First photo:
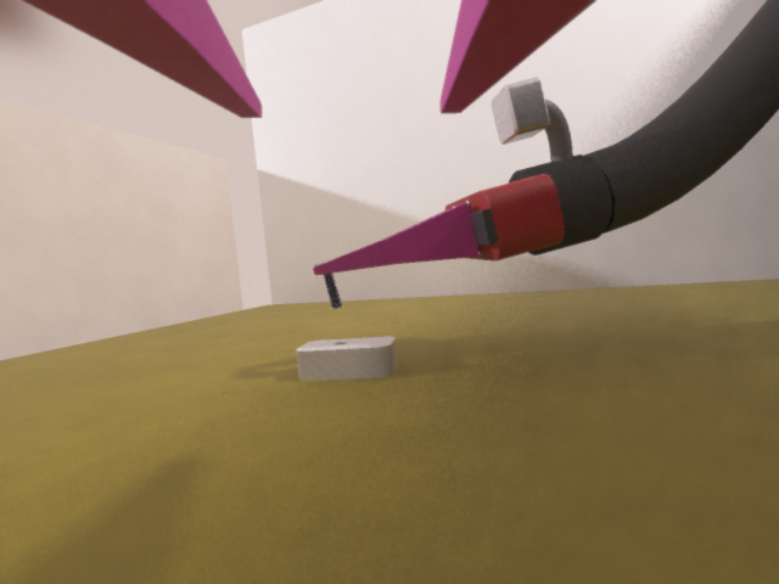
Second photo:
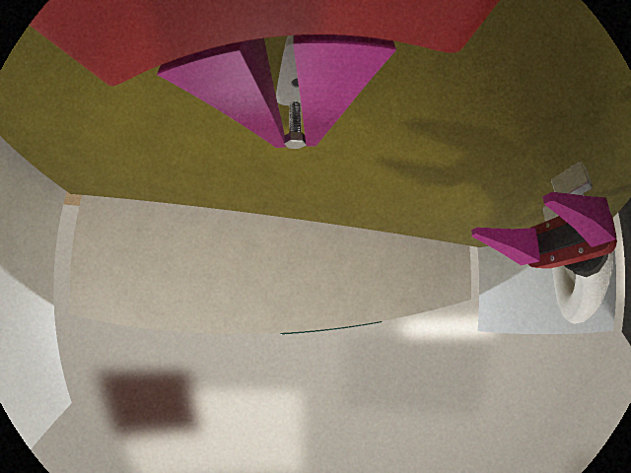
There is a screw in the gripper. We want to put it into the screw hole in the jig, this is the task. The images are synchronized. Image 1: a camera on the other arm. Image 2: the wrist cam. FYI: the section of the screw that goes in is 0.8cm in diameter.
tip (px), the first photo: (337, 307)
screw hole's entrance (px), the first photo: (340, 343)
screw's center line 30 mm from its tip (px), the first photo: (325, 264)
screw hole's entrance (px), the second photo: (297, 83)
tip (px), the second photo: (295, 104)
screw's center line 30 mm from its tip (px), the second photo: (295, 142)
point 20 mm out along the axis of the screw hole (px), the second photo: (295, 100)
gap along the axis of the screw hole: 24 mm
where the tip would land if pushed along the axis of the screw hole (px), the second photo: (297, 83)
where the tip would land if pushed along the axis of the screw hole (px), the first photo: (340, 343)

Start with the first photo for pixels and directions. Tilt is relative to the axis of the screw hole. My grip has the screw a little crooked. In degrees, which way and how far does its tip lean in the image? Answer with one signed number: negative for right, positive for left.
-10°

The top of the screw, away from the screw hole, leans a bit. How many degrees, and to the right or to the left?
10° to the left

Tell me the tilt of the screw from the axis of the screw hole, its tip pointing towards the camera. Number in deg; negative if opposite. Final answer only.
-2

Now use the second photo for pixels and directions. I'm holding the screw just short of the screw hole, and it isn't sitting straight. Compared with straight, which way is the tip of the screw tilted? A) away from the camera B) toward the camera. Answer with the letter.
B

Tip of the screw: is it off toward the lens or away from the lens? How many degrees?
Toward the lens, 10°
